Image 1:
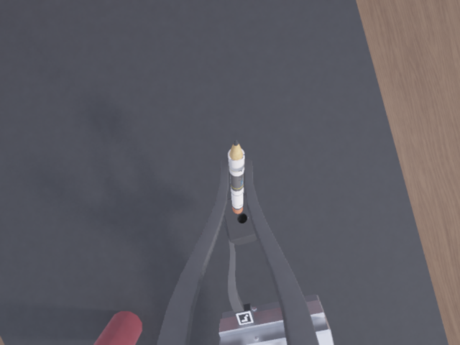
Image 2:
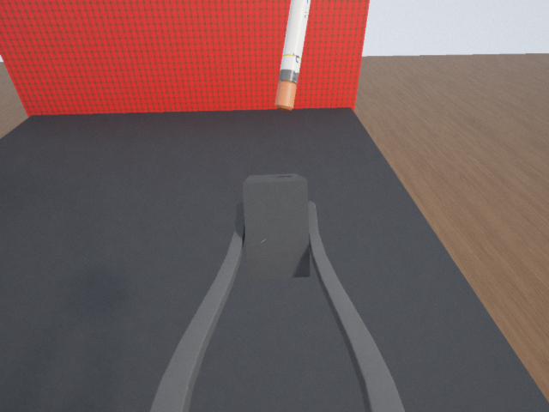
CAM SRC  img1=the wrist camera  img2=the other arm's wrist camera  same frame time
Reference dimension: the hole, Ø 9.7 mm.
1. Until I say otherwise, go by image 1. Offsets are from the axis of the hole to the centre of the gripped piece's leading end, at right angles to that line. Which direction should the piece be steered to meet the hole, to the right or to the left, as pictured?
It should be steered to the left.

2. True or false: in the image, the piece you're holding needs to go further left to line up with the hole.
True

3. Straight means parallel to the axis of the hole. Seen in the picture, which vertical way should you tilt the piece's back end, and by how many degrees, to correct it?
Down, 4°

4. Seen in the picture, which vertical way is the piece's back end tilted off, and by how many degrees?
Up, 4°

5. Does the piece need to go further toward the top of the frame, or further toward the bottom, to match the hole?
Further toward the bottom

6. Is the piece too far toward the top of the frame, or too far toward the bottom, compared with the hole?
Too far toward the top
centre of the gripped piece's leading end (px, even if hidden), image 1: (237, 209)
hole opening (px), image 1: (242, 218)
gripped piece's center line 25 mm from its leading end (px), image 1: (237, 200)
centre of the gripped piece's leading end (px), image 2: (283, 109)
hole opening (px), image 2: (281, 176)
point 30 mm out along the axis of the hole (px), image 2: (278, 107)
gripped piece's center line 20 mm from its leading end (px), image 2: (290, 63)
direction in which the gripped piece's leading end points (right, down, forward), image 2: [-0.16, 0.98, 0.09]
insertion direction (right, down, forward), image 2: [0.04, 0.99, 0.12]
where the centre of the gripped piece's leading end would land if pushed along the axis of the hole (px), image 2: (285, 176)
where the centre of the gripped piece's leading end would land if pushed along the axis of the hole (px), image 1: (243, 215)

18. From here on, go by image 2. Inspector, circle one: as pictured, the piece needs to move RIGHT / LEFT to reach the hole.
Left

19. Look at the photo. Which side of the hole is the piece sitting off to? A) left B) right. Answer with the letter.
B

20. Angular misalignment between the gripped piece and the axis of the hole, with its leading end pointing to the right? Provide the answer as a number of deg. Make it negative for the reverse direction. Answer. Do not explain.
-11

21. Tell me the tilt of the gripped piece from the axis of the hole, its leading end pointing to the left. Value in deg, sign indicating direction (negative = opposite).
11
